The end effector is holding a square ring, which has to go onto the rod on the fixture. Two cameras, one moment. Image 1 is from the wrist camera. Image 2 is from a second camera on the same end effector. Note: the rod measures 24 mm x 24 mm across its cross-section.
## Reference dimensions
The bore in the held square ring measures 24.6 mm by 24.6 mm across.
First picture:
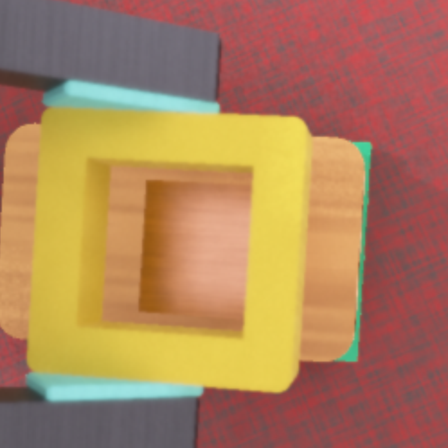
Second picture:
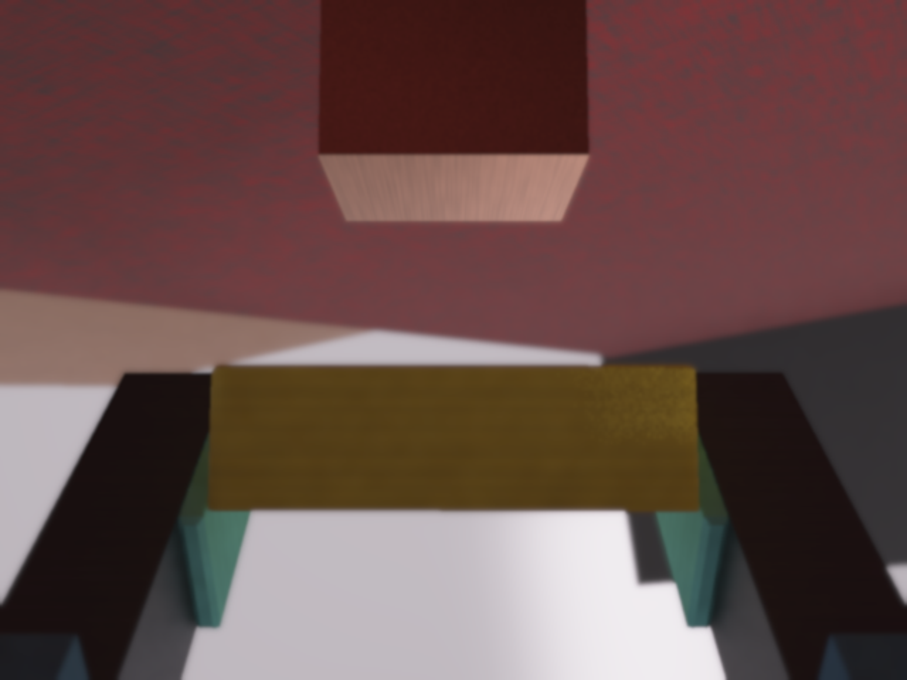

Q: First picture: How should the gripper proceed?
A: It's lined up and straight, so slide it straight on.
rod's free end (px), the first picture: (207, 249)
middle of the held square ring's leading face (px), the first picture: (182, 248)
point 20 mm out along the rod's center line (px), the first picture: (181, 248)
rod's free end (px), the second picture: (453, 191)
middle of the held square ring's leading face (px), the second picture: (453, 384)
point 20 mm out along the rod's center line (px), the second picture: (453, 391)
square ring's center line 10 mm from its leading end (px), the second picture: (453, 488)
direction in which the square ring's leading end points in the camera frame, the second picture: [0.00, -0.99, 0.13]
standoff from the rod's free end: 19 mm
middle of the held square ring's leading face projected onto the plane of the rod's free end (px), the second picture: (453, 191)
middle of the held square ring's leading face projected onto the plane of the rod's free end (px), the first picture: (207, 249)

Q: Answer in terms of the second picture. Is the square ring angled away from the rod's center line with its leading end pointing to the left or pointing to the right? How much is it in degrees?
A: 0.1° right
